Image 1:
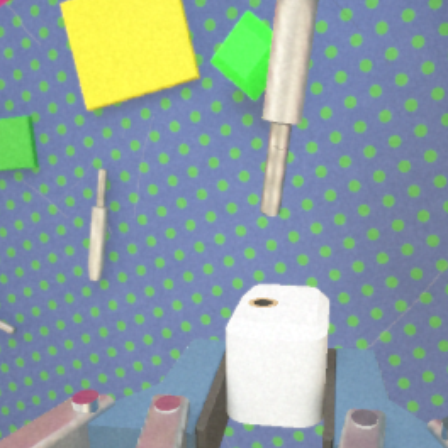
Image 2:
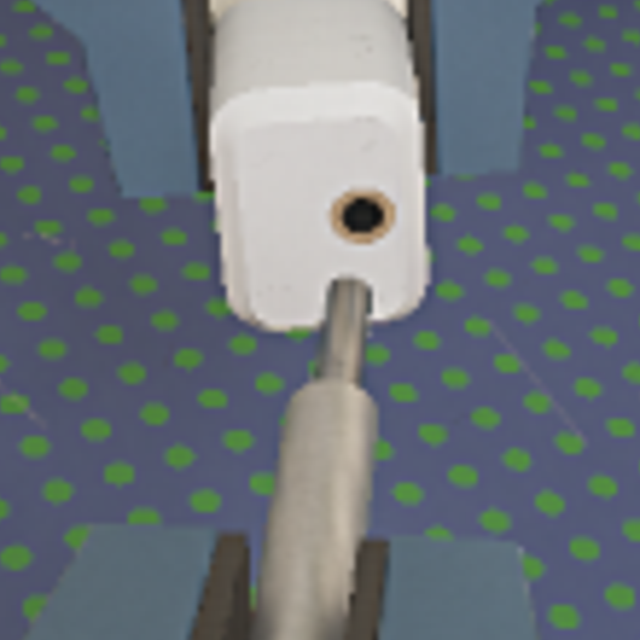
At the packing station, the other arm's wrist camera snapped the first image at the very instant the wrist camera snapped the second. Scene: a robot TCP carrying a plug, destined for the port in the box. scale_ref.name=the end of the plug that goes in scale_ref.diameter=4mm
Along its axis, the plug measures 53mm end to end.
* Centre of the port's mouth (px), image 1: (263,302)
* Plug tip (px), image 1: (269,214)
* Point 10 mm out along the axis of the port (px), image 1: (263,257)
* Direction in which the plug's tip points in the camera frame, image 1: [-0.13, 0.94, 0.31]
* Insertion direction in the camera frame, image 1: [-0.02, 0.97, 0.23]
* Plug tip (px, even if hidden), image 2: (349,291)
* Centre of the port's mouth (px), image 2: (362,216)
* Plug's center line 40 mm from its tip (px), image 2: (304,616)
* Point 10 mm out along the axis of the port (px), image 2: (368,277)
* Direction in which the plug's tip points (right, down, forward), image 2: [0.08, -0.49, 0.87]
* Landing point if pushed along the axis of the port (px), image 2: (339,161)
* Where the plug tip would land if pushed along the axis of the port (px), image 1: (268,313)

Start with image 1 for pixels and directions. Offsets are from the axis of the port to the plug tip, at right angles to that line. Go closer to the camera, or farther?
Farther.

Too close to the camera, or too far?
Too close.

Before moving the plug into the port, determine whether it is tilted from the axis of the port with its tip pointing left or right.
Left

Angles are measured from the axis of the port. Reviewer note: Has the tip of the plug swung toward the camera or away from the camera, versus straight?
The tip has swung 5° away from the camera.

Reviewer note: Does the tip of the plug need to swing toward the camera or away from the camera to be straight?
The tip needs to swing 5° toward the camera.
